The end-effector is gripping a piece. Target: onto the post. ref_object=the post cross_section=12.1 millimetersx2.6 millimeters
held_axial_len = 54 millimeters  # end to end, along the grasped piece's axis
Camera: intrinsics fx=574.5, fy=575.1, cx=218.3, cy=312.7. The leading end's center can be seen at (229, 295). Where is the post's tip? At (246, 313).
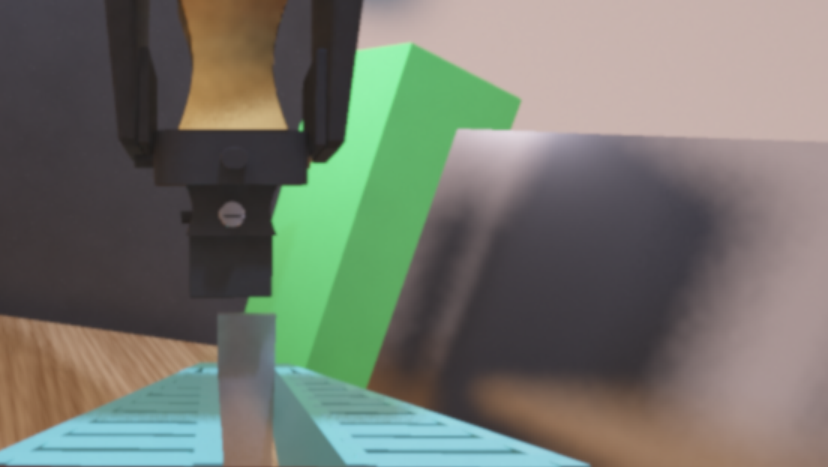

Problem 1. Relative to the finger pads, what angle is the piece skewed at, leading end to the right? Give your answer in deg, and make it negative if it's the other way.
1
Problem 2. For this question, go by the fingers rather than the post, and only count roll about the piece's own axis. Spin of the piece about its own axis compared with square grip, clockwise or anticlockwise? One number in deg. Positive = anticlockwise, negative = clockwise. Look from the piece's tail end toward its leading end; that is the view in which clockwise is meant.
2
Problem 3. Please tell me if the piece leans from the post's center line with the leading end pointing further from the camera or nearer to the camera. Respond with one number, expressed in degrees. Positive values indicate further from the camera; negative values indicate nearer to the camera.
0
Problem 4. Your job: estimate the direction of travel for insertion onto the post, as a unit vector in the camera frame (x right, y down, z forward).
[-0.01, 0.98, 0.18]
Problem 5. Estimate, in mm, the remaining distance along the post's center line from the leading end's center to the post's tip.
4.3 mm
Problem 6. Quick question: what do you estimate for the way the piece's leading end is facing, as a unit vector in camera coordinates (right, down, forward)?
[0.00, 0.98, 0.19]
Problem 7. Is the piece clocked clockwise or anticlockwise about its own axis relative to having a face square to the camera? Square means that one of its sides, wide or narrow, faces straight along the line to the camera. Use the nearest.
anticlockwise
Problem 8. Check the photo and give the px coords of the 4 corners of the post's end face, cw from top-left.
(217, 311), (275, 312), (276, 314), (217, 314)
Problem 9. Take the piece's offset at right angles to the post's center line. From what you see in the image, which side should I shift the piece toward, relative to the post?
The right
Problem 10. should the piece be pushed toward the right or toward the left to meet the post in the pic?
toward the right
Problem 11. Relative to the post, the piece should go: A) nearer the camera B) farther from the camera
B
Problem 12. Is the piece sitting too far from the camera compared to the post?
No
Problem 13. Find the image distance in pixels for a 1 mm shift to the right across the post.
4.8
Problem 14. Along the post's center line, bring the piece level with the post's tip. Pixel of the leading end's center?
(229, 316)
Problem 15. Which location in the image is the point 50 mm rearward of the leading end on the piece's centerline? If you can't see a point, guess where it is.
(230, 25)
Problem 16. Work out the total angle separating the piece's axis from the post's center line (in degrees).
1°
